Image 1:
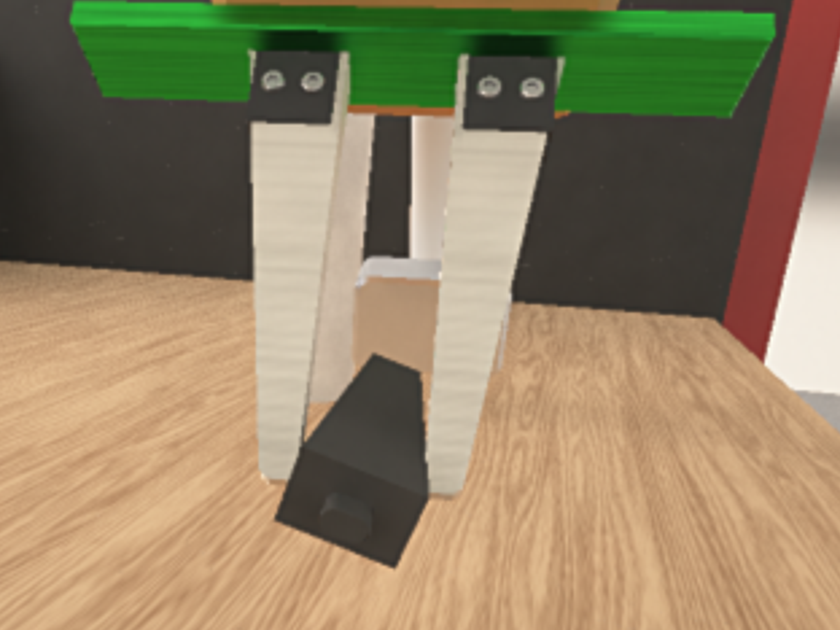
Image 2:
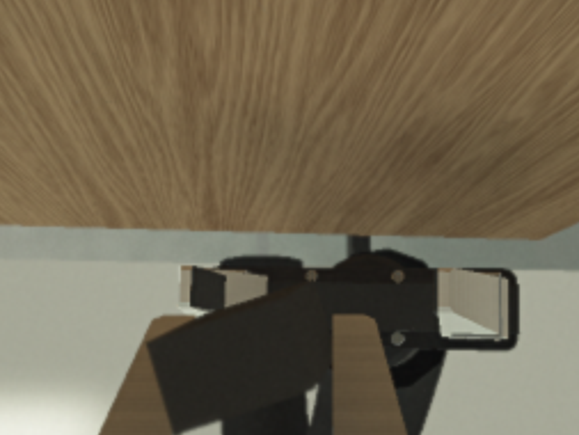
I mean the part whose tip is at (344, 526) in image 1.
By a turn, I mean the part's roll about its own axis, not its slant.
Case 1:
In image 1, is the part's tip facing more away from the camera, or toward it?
Toward

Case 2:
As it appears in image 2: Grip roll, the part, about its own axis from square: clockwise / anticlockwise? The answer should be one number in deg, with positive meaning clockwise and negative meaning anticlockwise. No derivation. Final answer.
-18
